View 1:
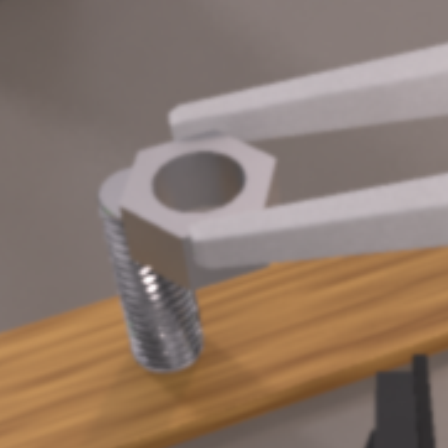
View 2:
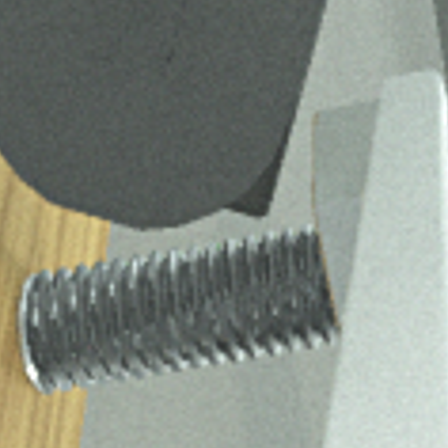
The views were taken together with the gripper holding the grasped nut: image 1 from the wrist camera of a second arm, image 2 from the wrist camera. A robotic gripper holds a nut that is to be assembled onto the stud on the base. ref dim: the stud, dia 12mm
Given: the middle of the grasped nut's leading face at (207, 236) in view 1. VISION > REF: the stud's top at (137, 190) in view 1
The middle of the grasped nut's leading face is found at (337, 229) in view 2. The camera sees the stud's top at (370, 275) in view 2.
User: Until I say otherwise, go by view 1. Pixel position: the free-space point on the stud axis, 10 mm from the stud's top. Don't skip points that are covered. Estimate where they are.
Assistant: (126, 137)
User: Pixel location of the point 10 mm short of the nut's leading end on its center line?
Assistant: (199, 182)
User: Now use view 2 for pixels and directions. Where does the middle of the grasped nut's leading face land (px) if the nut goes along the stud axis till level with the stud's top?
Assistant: (336, 229)
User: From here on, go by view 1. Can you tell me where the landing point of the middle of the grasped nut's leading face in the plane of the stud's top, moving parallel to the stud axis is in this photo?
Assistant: (207, 237)
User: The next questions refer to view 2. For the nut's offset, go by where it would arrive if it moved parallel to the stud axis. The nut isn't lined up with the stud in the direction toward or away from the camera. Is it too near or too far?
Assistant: Too near
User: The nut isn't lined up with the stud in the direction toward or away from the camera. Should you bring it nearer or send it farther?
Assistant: Farther
